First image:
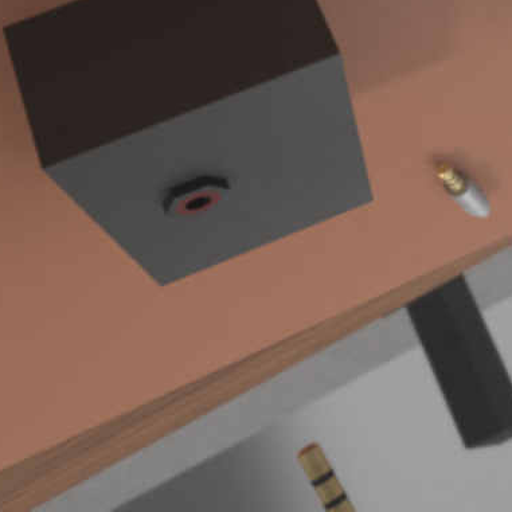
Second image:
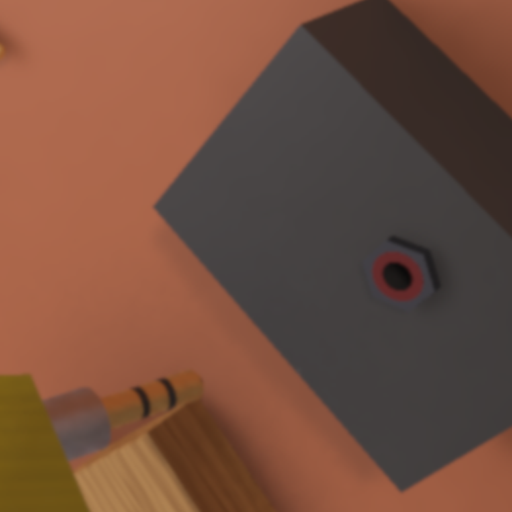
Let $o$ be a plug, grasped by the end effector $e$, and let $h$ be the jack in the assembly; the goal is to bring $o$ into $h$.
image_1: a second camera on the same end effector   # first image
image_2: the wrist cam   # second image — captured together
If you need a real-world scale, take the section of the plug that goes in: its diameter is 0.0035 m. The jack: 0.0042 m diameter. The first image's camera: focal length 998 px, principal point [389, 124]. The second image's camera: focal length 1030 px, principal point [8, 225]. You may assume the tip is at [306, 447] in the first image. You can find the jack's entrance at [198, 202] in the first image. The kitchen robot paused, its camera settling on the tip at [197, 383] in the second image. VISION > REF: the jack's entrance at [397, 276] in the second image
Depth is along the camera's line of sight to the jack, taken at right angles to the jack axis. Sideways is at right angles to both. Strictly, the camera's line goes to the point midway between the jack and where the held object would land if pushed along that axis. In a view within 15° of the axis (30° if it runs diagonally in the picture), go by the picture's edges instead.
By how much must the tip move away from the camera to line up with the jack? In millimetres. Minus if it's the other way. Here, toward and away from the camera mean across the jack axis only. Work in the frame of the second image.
-2.7
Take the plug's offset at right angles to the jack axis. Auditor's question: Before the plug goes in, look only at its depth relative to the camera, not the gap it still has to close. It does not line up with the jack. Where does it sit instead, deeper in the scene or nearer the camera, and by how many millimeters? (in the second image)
Deeper in the scene, 2.7 mm
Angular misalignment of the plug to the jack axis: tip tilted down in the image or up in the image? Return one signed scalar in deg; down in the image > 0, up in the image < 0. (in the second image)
14.7
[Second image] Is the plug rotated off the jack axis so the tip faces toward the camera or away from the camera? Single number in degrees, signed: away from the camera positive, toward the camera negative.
-8.8
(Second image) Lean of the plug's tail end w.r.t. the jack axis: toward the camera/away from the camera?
away
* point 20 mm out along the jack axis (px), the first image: [240, 324]
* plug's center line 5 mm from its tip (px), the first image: [323, 479]
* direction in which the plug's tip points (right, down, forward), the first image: [-0.50, -0.85, 0.14]
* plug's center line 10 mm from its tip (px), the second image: [123, 407]
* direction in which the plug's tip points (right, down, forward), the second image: [0.88, -0.20, 0.43]
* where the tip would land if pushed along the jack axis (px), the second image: [363, 262]
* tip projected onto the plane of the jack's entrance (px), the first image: [220, 206]
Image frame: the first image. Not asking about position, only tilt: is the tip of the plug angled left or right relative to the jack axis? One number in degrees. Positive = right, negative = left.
-9.2
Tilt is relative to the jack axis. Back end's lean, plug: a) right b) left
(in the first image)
a
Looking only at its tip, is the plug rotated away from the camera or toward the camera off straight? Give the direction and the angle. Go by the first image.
Toward the camera, 14.4°
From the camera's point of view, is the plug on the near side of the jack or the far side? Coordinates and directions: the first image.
The far side.
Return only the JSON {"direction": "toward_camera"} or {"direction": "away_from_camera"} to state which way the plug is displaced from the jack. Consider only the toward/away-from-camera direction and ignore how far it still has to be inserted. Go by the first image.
{"direction": "away_from_camera"}
